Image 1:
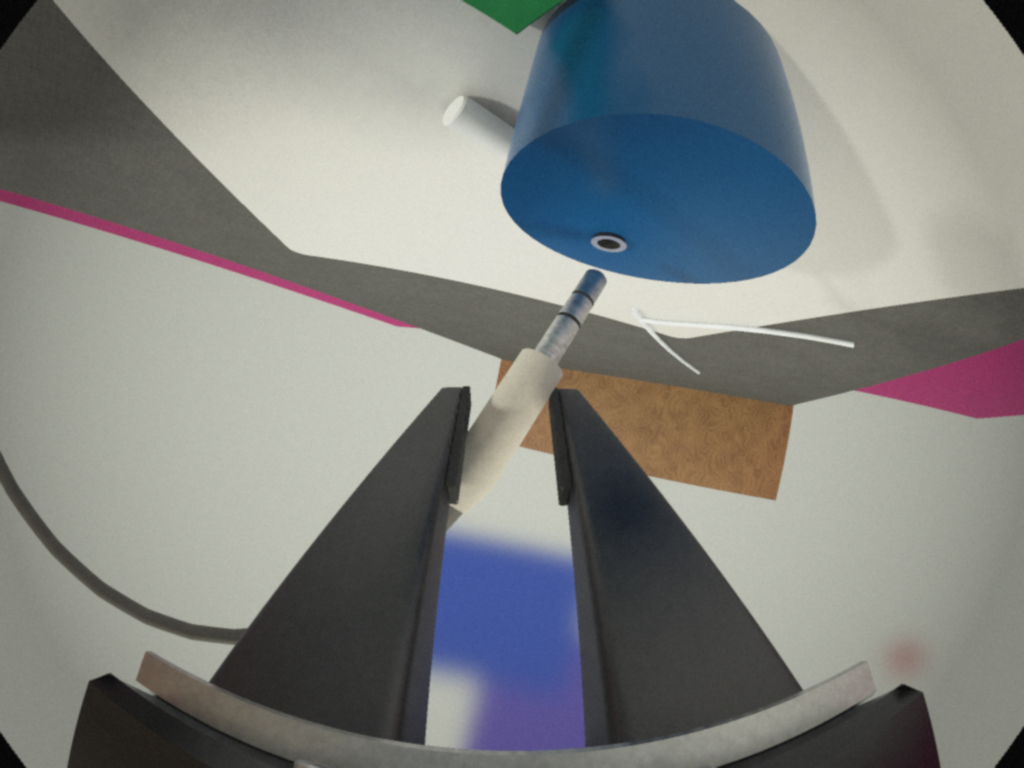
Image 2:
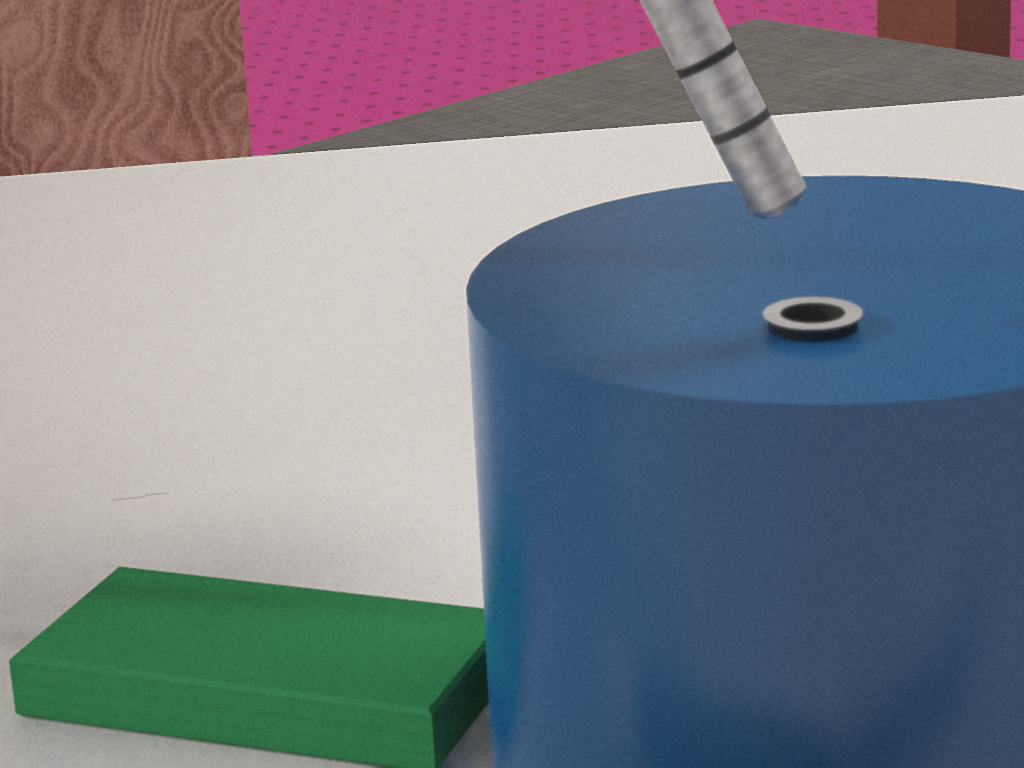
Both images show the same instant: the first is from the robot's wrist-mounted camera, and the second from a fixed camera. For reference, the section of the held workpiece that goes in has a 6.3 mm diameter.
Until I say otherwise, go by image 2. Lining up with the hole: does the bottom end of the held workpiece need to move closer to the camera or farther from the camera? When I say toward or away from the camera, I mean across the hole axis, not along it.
Closer
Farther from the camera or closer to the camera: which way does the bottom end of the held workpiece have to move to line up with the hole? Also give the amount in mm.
Closer, 1.1 mm
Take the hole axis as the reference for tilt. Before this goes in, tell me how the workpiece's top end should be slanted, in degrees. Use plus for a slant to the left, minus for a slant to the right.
-25.9°
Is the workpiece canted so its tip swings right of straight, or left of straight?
Right
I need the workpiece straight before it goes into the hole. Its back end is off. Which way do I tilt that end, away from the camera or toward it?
Toward the camera.
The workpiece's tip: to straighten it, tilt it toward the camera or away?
Away, by 4.8°.
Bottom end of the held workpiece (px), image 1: [597, 275]
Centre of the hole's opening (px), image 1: [608, 244]
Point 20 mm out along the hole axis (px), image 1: [599, 311]
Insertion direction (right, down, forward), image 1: [0.19, -0.98, 0.02]
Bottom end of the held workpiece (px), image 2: [782, 208]
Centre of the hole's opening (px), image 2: [812, 313]
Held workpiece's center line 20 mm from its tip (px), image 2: [692, 32]
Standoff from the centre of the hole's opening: 10.9 mm
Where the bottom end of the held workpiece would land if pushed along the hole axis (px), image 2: [783, 310]
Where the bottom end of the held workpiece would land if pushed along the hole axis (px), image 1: [602, 239]
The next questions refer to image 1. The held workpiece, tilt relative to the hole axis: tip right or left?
Right
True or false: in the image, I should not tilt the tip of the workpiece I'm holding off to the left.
False
